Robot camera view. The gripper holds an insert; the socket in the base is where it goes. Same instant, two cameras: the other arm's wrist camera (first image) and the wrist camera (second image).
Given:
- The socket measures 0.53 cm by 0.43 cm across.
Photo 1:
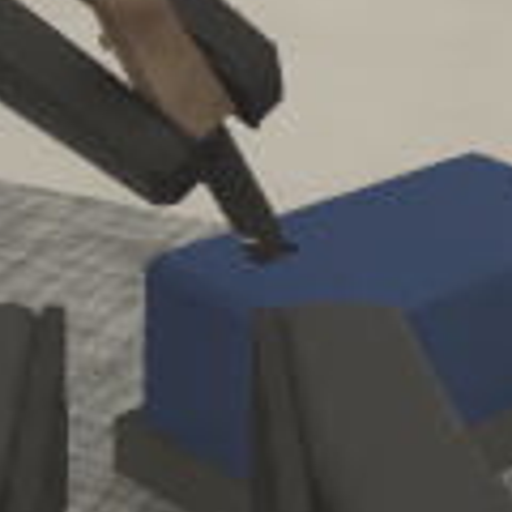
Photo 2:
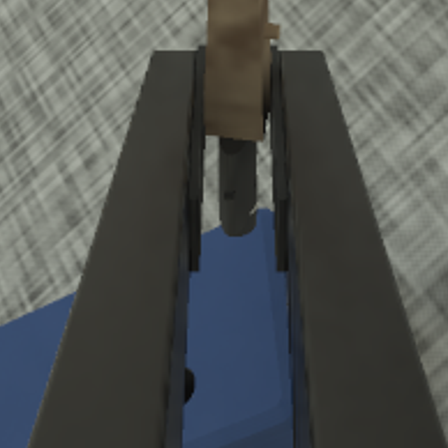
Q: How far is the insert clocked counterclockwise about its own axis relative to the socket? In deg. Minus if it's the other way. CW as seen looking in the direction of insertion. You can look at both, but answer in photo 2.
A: -14
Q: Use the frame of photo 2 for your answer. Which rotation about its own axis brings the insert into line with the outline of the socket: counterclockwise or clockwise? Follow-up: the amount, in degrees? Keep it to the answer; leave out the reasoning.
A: 14° counterclockwise
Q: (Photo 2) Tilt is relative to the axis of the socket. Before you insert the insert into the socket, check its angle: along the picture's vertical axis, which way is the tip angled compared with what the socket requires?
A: Down
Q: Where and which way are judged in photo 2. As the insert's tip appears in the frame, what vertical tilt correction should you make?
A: Tip tilted up
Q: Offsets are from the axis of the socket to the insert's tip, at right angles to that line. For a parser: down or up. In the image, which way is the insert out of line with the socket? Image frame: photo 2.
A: up
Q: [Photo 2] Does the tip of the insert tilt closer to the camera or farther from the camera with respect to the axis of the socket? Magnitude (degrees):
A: 24° farther
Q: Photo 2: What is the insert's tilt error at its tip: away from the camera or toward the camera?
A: The tip is off by 24° away from the camera.
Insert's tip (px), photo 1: (268, 249)
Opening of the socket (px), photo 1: (278, 245)
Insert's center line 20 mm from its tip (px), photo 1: (199, 127)
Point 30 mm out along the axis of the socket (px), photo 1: (290, 11)
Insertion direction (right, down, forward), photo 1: [-0.02, 0.92, 0.39]
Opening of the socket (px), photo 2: (177, 388)
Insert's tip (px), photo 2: (237, 221)
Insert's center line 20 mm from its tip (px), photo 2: (237, 121)
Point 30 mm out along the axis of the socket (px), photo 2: (19, 289)
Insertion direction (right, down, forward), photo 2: [0.55, 0.56, 0.62]
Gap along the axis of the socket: 8 mm
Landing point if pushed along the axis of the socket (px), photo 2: (272, 248)
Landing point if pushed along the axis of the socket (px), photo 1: (265, 314)
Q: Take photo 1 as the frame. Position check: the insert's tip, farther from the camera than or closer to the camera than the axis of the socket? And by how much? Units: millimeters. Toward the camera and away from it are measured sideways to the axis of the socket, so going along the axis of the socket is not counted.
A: 21 mm closer
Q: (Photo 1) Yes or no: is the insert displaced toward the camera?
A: Yes
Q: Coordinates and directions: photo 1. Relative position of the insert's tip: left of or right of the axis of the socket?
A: Left
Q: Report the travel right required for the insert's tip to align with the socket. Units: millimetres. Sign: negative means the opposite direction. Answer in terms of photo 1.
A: +1
